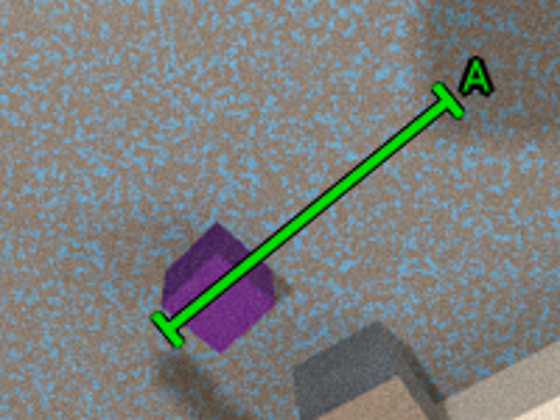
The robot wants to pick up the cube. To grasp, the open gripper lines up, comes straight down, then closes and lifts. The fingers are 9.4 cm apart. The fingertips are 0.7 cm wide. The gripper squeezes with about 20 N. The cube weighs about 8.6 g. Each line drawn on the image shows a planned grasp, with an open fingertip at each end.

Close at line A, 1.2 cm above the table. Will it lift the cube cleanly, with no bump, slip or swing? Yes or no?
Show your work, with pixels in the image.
Open fingertips: [167, 329] and [448, 100]
Way in: clear.
The fingers overlap it by 1.0 cm from their tips.
Width at the pads: 2.0 cm
Once gripped, the pads press on it head-on.
Weight: about 8.6 g
Center of mass: [218, 287], 0.0 cm horizontally from the middle of where it's gripped
The pads can hold that.
Answer: Yes
